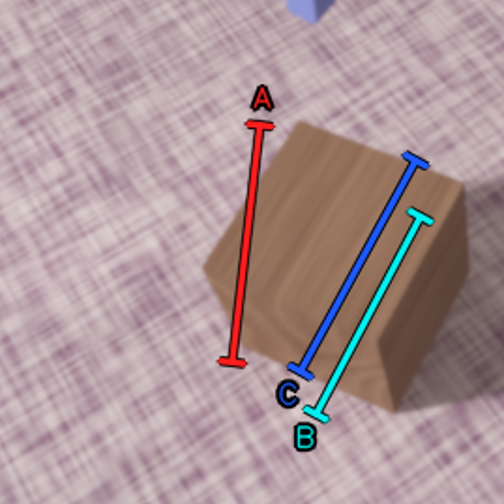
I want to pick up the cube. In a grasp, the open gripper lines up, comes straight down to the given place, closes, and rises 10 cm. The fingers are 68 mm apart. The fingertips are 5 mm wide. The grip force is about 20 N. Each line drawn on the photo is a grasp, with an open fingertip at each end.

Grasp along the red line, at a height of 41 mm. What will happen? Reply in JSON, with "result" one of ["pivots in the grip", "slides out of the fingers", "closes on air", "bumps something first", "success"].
{"result": "slides out of the fingers"}
